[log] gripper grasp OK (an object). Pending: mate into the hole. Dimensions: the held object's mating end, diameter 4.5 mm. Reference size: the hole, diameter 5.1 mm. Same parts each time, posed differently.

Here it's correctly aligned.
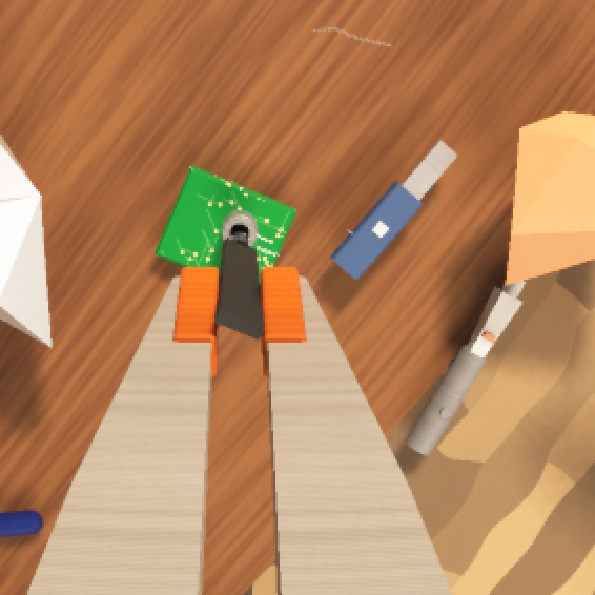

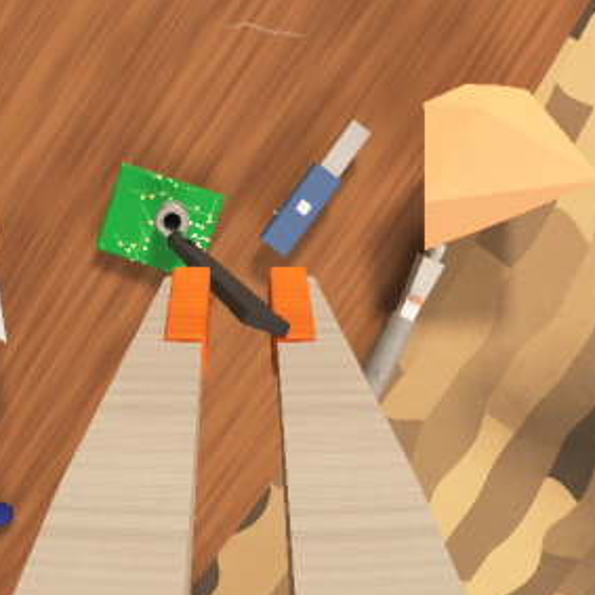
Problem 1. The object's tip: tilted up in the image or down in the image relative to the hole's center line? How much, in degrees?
0°

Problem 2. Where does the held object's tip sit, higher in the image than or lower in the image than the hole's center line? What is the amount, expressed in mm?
0 mm

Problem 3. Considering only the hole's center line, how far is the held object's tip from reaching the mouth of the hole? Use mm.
Can't tell exactly from nearly end-on: about 18 to 42 mm. A look from the side would help.

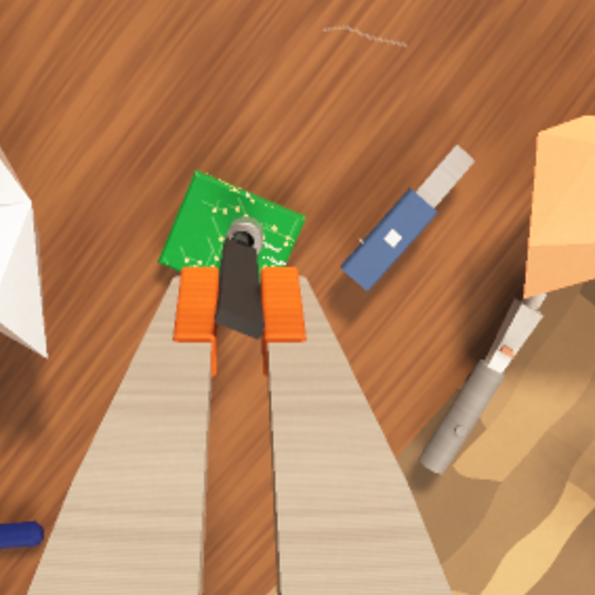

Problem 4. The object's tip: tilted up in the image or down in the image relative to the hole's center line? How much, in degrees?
0°

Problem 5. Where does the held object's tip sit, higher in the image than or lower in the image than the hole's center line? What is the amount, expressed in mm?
1 mm higher

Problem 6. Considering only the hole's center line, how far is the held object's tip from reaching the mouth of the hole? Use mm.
Can't tell exactly from nearly end-on: about 0 to 15 mm. A look from the side would help.

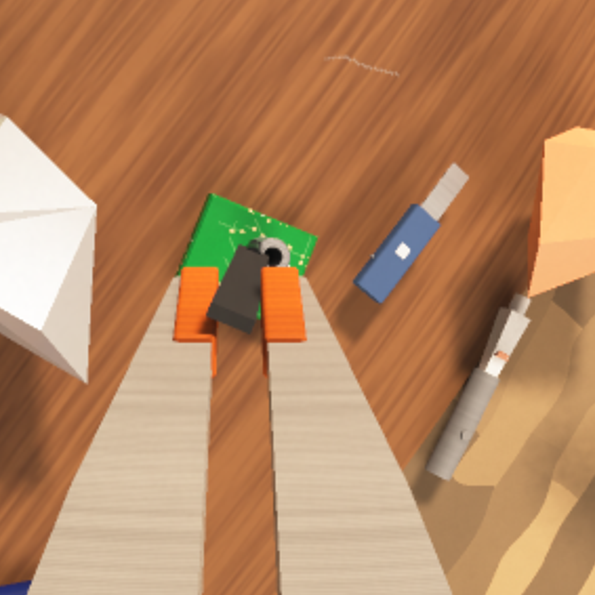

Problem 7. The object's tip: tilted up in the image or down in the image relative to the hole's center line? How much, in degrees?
5° up

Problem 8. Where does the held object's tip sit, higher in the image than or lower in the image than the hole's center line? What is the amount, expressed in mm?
2 mm higher

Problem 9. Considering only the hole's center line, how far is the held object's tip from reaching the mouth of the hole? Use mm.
Can't tell exactly from nearly end-on: about 0 to 16 mm. A look from the side would help.

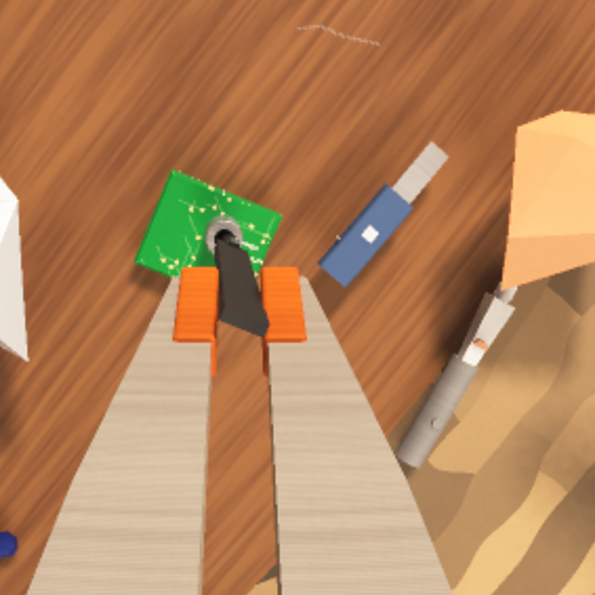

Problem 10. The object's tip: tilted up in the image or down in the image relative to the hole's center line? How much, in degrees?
0°

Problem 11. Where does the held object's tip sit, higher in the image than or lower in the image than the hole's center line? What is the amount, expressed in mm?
1 mm lower

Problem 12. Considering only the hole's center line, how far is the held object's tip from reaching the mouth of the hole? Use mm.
Can't tell exactly from nearly end-on: about 0 to 14 mm. A look from the side would help.
